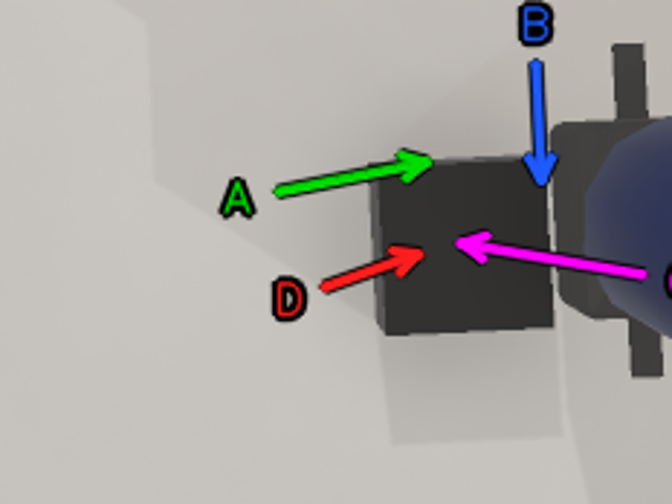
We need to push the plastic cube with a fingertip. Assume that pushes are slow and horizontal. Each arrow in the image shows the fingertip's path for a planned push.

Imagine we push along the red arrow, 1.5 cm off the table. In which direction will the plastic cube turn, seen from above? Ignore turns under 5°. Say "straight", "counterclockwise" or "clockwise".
straight
